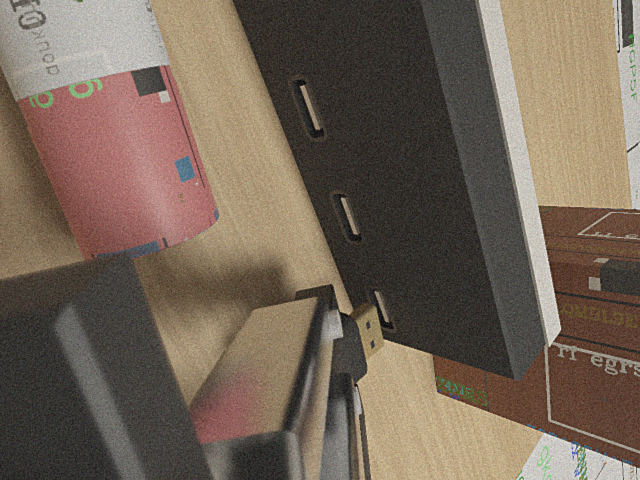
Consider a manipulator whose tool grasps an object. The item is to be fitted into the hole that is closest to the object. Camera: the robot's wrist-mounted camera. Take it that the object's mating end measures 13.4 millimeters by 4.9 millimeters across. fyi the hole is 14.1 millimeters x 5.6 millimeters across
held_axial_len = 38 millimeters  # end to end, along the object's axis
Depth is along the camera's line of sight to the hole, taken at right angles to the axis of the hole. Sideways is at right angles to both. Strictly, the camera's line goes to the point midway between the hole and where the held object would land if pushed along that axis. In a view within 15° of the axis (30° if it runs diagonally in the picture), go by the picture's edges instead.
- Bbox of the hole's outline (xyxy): [367, 287, 393, 329]
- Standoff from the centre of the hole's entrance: 5 mm
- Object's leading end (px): [373, 324]
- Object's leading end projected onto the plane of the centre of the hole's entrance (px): [383, 314]
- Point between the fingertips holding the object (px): [331, 354]
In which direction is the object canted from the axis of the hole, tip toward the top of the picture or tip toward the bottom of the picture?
Down
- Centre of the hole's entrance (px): [380, 308]
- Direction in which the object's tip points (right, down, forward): [0.66, -0.38, 0.65]
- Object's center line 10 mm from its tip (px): [351, 343]
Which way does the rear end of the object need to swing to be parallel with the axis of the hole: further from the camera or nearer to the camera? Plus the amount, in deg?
9.4° further
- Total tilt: 10.3°
